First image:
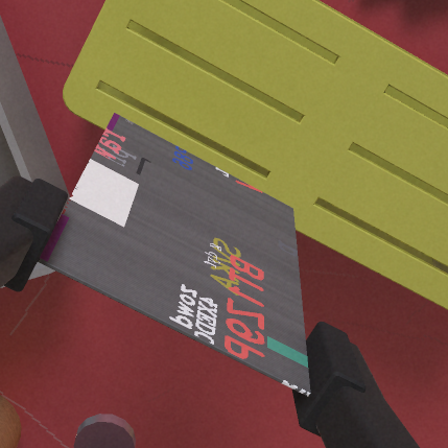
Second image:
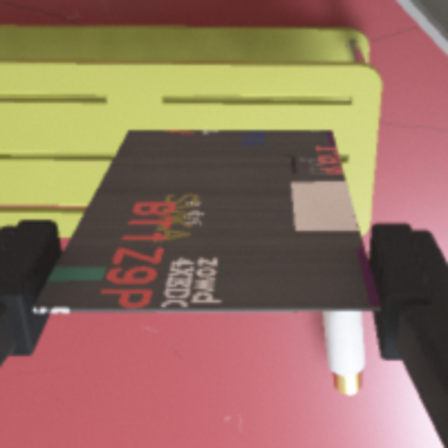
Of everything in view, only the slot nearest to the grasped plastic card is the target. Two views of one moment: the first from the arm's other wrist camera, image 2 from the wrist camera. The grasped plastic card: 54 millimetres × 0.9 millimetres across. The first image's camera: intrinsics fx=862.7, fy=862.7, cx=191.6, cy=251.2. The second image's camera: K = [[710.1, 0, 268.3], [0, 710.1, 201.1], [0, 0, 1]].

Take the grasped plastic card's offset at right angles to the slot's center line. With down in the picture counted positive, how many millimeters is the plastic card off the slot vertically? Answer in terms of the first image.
3 mm
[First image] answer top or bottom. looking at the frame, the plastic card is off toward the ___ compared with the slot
bottom
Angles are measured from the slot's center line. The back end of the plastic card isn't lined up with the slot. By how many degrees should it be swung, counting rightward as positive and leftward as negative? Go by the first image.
+4°
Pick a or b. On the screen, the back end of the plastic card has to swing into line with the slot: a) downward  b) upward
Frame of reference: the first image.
b
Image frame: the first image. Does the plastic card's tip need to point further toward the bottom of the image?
Yes
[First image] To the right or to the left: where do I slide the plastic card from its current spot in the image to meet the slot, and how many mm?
To the left, 5 mm
